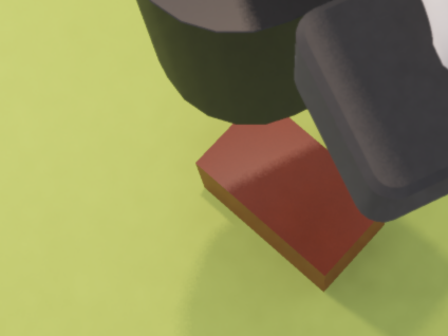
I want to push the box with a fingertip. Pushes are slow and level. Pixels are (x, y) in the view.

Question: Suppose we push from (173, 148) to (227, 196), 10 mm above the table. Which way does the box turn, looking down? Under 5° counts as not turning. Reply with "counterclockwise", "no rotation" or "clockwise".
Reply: counterclockwise
